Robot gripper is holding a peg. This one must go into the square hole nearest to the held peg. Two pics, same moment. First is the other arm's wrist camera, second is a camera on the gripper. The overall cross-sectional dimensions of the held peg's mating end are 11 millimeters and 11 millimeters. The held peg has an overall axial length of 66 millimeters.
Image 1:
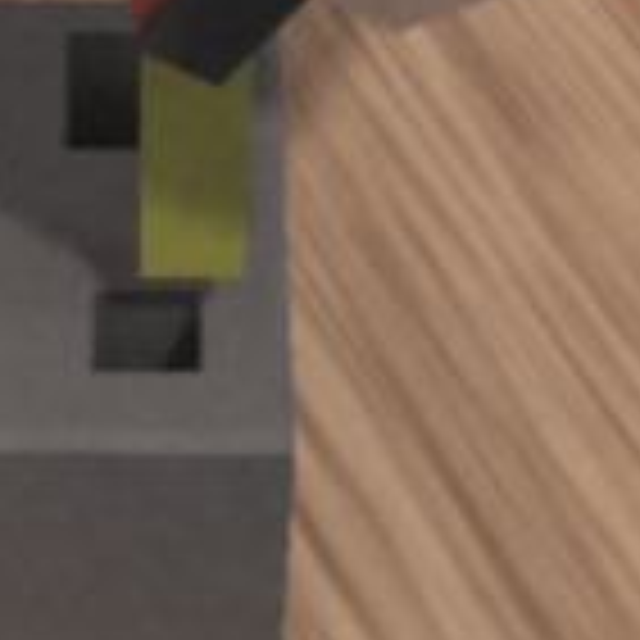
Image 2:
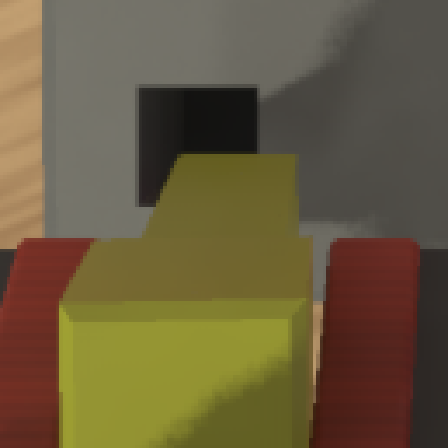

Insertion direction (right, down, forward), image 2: [0.00, -0.07, 1.00]
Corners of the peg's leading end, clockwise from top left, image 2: (179, 154), (297, 153), (298, 269), (180, 271)
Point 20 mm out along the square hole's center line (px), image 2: (163, 185)
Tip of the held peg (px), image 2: (239, 212)
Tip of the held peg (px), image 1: (191, 241)
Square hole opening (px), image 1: (147, 331)
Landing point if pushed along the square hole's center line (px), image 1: (189, 296)
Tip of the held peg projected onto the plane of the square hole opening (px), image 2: (250, 194)
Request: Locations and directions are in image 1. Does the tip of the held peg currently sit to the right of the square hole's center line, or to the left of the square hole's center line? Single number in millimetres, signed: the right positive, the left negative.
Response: +4.6
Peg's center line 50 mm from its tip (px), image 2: (201, 357)
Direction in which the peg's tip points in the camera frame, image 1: [-0.01, 0.77, 0.63]
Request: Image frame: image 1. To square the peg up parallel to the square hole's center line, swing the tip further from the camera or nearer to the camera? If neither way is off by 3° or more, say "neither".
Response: Further
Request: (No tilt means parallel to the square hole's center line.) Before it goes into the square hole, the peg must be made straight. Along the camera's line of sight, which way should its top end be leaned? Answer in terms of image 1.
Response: Toward the camera
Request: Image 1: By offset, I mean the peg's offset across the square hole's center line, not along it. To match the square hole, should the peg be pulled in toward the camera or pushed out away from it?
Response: Pulled in
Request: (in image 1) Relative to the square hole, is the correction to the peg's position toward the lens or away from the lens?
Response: Toward the lens
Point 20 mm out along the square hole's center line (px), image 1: (148, 203)
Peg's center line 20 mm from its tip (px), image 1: (194, 98)
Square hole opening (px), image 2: (197, 146)
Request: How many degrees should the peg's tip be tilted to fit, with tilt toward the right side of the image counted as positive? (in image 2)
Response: 5°
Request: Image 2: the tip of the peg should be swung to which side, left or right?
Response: right
